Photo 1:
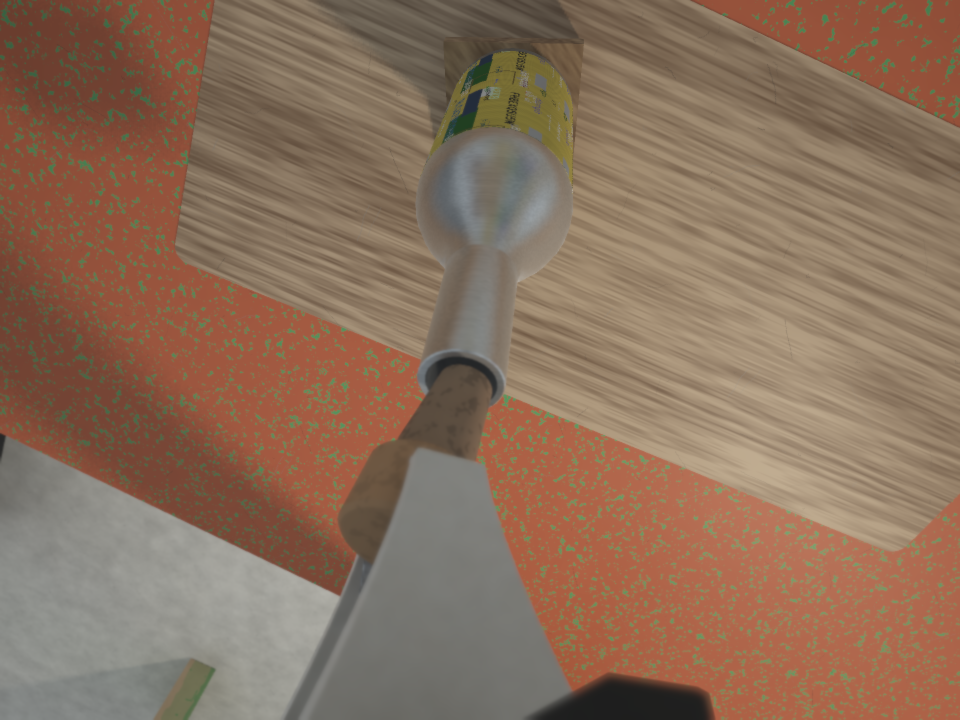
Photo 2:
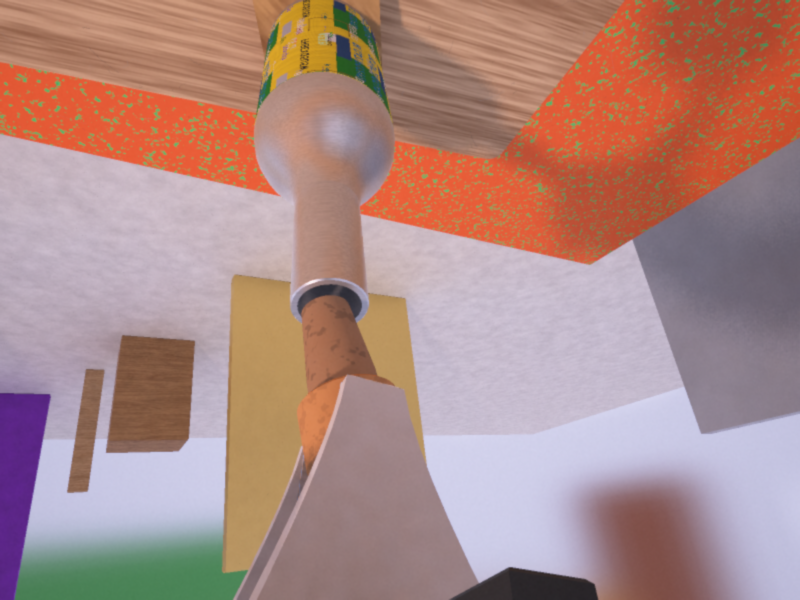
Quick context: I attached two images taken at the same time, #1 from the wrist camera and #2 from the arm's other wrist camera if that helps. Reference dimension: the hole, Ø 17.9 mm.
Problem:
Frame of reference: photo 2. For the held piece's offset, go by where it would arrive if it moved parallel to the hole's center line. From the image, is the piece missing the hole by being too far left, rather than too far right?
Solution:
Yes

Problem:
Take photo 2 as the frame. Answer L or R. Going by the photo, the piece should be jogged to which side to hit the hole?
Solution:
R

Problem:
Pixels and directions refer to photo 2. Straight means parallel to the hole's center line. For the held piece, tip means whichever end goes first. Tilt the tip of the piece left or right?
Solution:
Right

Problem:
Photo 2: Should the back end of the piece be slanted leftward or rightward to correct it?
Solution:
It should be slanted leftward.

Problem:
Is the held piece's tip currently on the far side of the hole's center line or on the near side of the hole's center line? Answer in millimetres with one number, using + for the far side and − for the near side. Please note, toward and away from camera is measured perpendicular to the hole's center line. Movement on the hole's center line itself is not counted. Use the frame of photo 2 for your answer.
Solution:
1

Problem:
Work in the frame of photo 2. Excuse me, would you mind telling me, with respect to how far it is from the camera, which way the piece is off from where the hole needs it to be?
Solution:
Too far from the camera

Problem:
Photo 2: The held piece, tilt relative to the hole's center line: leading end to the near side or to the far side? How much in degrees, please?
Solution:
near side, 1.8°

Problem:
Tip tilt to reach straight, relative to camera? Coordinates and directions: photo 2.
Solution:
1.8° away from the camera.
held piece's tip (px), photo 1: (465, 386)
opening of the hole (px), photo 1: (461, 383)
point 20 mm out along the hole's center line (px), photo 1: (448, 448)
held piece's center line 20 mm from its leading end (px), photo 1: (438, 447)
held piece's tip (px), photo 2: (325, 311)
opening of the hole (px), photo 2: (329, 306)
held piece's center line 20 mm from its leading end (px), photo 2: (340, 371)
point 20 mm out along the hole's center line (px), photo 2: (331, 365)
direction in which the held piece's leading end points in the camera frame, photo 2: [-0.27, -0.74, 0.62]
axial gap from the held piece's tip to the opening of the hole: 1 mm
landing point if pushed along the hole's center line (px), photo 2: (325, 308)
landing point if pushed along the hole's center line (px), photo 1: (465, 382)

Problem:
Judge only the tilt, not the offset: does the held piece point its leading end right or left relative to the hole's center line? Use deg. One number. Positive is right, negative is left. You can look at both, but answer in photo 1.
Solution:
9.6

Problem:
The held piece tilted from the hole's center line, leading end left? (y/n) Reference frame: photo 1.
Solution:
no
